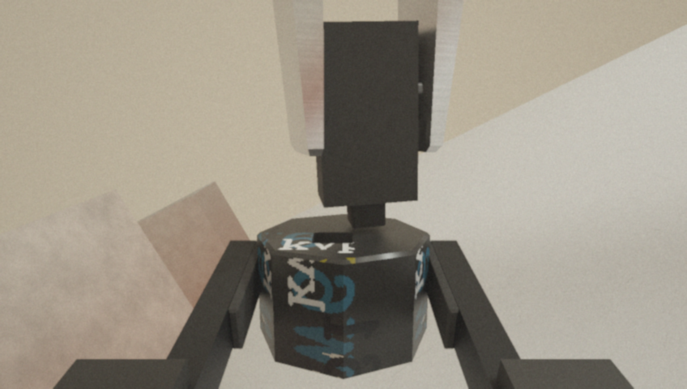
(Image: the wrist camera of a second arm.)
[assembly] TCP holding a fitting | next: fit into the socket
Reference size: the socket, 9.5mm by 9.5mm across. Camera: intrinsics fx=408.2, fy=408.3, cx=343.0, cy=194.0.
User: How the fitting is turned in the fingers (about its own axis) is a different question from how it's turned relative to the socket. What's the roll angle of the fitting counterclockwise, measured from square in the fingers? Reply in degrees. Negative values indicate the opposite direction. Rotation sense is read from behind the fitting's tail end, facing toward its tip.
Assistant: -10
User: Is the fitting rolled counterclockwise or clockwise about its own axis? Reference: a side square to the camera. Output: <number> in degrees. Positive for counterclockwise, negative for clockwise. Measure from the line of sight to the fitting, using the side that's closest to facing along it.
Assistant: 11
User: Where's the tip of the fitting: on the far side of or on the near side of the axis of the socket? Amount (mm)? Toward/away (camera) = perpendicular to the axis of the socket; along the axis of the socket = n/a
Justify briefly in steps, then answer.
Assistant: Tip at (365, 222), socket at (332, 237)
Gap along the axis ≈ 1.2 mm
Pushed straight in, it lands at (365, 226)
Its miss has a component of 10.9 px to the far side
Scale that way ≈ 1.06 px/mm
Offset = 10.9 / 1.06 = 10.3 mm
So: 10.3 mm to the far side
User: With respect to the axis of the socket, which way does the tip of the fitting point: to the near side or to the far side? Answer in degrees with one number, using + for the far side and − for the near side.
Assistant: 3
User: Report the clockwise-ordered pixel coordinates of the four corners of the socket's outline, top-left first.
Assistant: (314, 232), (352, 232), (353, 243), (310, 243)
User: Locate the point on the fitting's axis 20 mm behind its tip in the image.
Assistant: (363, 144)
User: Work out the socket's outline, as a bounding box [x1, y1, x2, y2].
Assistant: [310, 232, 353, 243]
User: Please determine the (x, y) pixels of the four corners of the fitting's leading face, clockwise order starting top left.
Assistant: (347, 219), (377, 216), (385, 225), (353, 228)
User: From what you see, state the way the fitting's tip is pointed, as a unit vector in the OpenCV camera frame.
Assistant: [0.04, 0.97, 0.23]
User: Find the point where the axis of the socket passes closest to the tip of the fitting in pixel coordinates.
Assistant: (332, 232)
